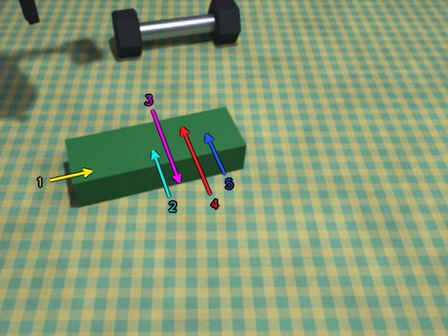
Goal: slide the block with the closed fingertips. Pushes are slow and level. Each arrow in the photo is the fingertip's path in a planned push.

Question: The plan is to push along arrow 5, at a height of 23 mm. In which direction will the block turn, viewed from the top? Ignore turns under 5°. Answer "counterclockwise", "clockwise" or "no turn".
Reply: counterclockwise
